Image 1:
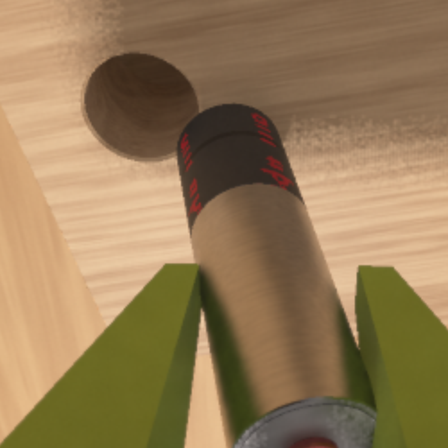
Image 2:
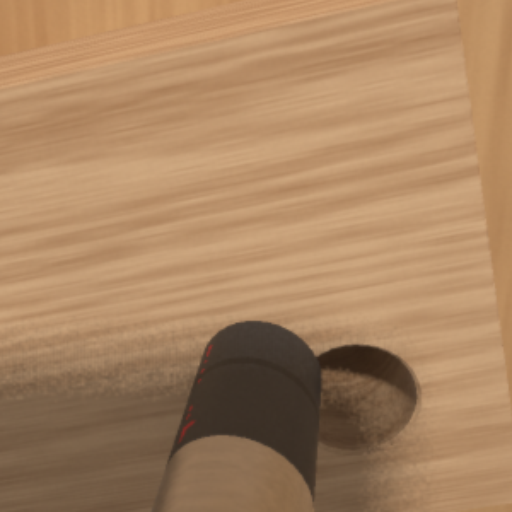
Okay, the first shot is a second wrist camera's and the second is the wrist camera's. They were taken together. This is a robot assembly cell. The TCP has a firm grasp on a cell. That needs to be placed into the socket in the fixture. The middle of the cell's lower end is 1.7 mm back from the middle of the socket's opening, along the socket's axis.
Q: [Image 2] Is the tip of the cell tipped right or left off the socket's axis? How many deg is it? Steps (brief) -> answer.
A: Tip at [260, 372]
20 mm back along its center line: [241, 471]
If it were straight, that would be at [272, 474]
The difference has a component of 29.9 px left
At about 7.96 px/mm, that's 29.9 / 7.96 = 3.8 mm
Its rear end leans asin(3.8 / 20) = 11° that way, so its tip points right
Final answer: 11 deg right

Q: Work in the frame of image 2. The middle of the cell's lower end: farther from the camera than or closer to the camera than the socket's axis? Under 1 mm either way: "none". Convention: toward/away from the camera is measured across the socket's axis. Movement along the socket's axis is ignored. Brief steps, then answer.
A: Image 2: tip at [260, 372], socket at [354, 401]
Image 1: tip at [229, 151], socket at [141, 109]
Let g be the gap along the axis, d the offset away from image 2's camera, and s the offset to the right in image 2
s ≈ -13.2 mm
In image 2 it looks -6.8 mm out along the axis: 0.64 g + 0.77 d + 0.06 s = -6.8
In image 1 it looks 1.9 mm out along the axis: 0.5 g - 0.75 d + 0.44 s = 1.9
Solving: g = 1.7 mm, d = -9.2 mm
Final answer: closer
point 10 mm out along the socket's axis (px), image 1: [133, 140]
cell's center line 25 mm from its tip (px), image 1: [252, 237]
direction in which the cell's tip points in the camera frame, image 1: [-0.18, -0.68, 0.71]
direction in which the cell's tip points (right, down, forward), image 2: [0.23, -0.27, 0.93]
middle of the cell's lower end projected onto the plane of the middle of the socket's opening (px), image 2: [260, 365]
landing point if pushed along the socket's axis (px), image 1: [229, 145]
